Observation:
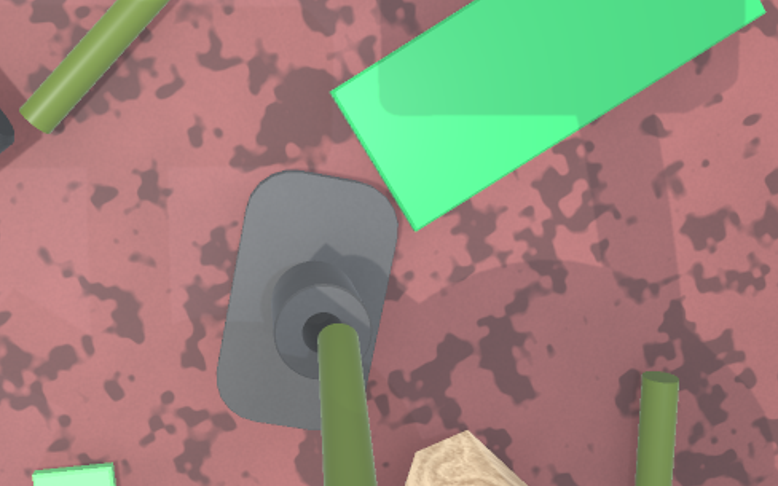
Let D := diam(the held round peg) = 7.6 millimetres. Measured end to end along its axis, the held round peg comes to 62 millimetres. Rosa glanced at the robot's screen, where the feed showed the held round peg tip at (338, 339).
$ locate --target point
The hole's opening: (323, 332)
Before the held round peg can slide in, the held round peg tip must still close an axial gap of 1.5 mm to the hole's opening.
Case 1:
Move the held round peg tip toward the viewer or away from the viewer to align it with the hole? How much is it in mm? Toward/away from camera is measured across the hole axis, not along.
toward, 1.7 mm
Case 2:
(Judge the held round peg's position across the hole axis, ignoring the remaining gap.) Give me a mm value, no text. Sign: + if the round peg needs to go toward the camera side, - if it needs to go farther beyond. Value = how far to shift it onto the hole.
1.7
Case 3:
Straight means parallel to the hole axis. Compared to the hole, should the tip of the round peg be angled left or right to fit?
Left.
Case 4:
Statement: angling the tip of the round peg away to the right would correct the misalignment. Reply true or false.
false
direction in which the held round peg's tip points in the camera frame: [0.00, -0.47, 0.88]
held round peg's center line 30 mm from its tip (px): (349, 471)
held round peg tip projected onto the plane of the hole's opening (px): (337, 337)
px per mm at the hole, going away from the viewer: 5.2
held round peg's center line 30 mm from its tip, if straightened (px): (362, 407)
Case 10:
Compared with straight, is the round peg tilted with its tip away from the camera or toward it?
It's tilted with its tip toward the camera.
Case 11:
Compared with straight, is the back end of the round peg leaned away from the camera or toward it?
Away from the camera
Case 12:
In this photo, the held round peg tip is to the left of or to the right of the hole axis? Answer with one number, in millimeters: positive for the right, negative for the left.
2.2
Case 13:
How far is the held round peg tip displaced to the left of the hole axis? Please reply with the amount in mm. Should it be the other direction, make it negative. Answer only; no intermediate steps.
-2.2
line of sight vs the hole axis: 18°
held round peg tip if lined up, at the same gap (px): (324, 335)
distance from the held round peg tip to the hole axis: 2.7 mm
